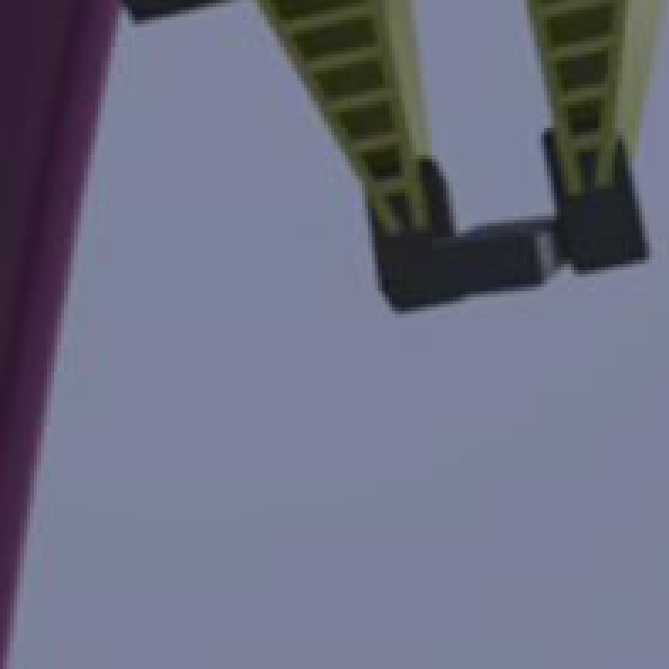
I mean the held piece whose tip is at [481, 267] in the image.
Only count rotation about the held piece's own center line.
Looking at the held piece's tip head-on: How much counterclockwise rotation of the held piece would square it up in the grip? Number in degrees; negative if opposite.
4.8
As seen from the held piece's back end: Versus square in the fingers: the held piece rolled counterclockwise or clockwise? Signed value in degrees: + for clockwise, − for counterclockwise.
-4.8
